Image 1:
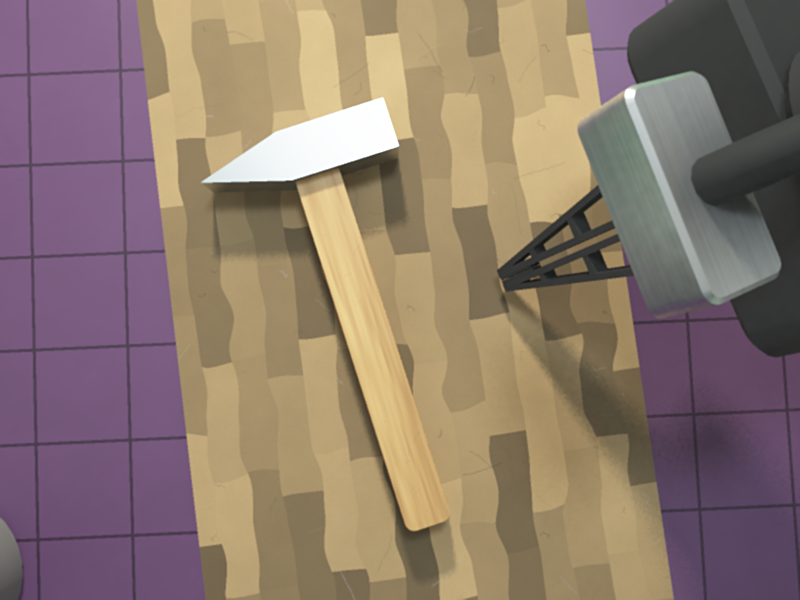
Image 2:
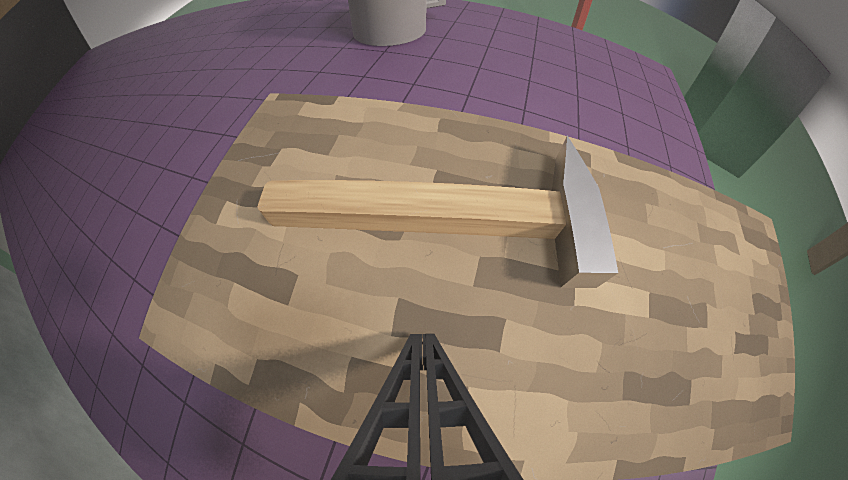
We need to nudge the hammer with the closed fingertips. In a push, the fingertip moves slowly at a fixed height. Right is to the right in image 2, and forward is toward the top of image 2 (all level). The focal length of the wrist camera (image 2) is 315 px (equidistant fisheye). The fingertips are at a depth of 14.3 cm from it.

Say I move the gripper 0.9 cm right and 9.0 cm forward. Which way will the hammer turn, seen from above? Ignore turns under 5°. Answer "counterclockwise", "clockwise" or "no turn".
clockwise
